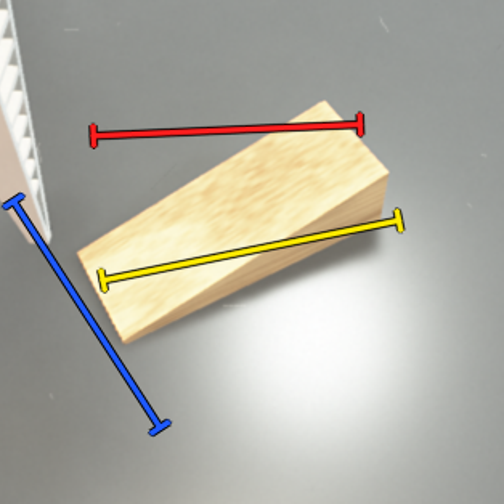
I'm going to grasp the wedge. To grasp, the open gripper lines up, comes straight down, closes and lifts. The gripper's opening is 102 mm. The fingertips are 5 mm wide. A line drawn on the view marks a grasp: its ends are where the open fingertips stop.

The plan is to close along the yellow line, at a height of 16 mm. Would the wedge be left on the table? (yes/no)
yes
